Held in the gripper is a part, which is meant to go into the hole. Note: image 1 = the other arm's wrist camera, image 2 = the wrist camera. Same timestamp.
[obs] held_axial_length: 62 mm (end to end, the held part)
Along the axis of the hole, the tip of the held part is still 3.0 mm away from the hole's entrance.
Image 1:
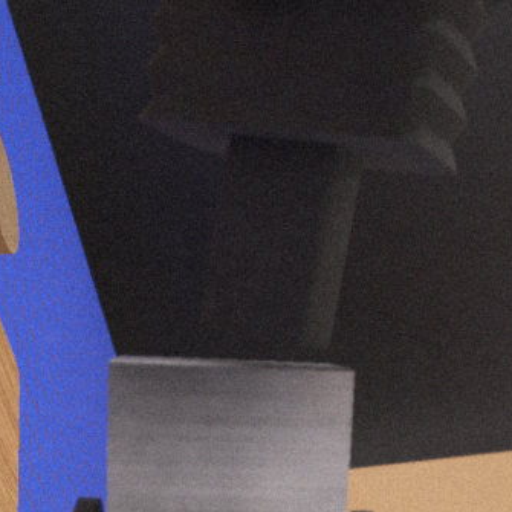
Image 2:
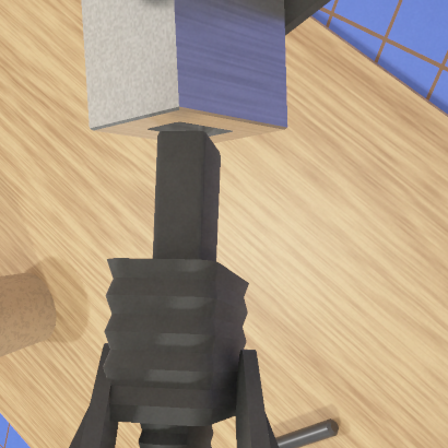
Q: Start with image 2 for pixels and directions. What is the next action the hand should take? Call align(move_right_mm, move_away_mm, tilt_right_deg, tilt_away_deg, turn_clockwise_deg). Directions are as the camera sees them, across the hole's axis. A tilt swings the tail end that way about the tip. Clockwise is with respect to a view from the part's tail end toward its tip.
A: align(0.2, 5.1, 5, 6, -31)

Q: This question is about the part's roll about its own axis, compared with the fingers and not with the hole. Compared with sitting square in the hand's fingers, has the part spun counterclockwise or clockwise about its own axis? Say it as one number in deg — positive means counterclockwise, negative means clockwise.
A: 14
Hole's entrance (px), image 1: (229, 361)
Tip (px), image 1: (263, 338)
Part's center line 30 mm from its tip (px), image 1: (309, 73)
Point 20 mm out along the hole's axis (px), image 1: (235, 190)
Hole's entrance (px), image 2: (190, 130)
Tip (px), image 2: (190, 142)
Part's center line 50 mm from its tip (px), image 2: (178, 437)
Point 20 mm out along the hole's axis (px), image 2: (196, 246)
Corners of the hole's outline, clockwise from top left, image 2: (144, 129), (178, 121), (235, 131), (201, 138)
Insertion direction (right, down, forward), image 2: [-0.04, -0.99, -0.14]
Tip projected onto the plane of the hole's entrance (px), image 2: (189, 124)
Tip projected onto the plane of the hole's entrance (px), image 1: (262, 363)
